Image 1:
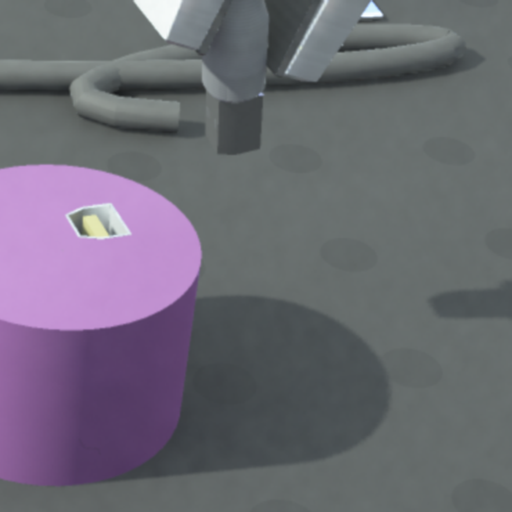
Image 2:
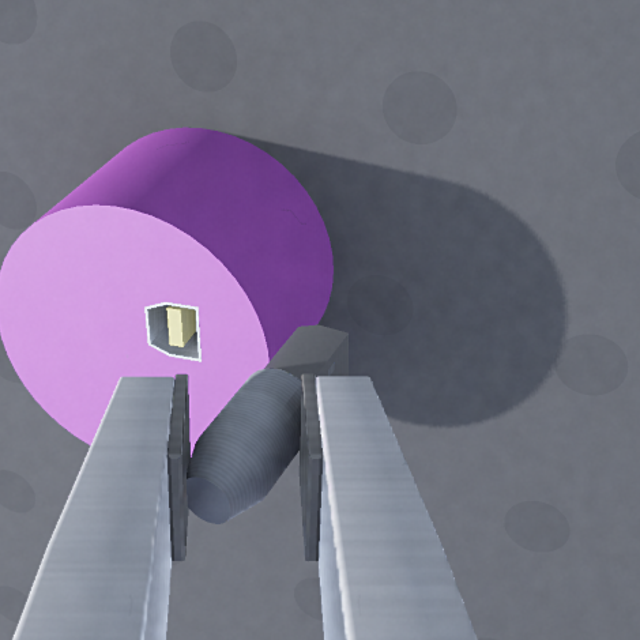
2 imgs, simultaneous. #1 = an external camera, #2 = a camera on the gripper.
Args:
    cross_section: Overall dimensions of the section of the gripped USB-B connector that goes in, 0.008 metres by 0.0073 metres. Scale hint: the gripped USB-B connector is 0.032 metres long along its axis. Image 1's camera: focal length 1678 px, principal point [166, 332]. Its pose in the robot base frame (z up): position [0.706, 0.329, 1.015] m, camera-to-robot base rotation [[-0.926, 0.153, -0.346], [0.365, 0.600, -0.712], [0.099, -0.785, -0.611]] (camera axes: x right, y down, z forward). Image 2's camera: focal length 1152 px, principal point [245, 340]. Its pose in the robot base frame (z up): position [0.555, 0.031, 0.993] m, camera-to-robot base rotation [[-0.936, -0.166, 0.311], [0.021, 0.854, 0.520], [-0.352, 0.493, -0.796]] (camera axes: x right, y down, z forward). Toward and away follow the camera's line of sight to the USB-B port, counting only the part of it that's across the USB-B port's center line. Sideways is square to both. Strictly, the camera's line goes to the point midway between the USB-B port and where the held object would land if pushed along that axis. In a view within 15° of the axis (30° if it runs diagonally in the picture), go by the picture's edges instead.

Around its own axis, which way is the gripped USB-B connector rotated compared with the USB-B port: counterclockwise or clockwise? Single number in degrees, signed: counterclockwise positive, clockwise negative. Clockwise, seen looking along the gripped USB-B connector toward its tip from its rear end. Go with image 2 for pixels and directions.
-2

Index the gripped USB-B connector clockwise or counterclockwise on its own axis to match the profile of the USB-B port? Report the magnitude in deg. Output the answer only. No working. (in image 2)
Counterclockwise, 2°

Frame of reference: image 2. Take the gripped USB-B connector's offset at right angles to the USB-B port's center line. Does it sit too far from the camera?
No.

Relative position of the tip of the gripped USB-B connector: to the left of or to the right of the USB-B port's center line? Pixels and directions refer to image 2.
Right

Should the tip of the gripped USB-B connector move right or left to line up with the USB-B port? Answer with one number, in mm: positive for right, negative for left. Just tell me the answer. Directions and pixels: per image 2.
-18.9

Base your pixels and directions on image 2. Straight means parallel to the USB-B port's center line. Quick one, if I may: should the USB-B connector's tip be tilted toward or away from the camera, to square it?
Away

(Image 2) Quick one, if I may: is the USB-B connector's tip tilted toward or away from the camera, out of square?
Toward

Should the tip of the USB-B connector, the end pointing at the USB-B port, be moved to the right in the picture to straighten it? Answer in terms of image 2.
No

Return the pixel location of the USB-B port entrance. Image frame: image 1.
[96, 222]

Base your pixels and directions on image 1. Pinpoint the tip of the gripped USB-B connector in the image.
[231, 140]

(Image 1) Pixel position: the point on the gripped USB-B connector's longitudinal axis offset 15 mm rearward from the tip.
[234, 69]

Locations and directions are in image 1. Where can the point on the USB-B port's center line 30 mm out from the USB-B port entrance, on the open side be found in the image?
[111, 60]

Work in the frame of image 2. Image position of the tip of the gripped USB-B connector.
[324, 349]

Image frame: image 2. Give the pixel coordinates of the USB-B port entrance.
[173, 330]

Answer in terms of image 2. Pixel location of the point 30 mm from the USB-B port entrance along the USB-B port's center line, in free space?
[78, 443]

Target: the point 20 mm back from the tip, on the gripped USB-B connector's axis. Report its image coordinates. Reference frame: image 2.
[253, 440]

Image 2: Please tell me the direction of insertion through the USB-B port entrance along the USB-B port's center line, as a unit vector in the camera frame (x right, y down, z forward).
[0.35, -0.49, 0.80]

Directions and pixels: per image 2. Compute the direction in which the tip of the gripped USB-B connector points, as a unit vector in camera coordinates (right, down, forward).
[0.48, -0.54, 0.69]

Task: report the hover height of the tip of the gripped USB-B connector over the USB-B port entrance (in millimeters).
8.3 mm

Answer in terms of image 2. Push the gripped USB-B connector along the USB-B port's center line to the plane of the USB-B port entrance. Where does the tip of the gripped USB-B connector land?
[341, 319]

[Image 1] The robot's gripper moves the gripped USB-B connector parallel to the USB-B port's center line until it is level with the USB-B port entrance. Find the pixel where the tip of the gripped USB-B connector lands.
[225, 181]

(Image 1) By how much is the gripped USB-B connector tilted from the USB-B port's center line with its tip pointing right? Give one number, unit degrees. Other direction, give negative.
5

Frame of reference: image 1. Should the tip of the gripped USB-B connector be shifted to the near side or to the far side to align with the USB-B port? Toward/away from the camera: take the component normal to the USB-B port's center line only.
Near side

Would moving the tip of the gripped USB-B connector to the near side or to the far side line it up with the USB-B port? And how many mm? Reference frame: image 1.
Near side, 17.0 mm

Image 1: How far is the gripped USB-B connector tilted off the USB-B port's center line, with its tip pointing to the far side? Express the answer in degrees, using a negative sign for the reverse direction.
8

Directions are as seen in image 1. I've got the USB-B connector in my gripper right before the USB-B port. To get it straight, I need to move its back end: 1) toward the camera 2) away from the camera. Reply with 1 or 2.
2
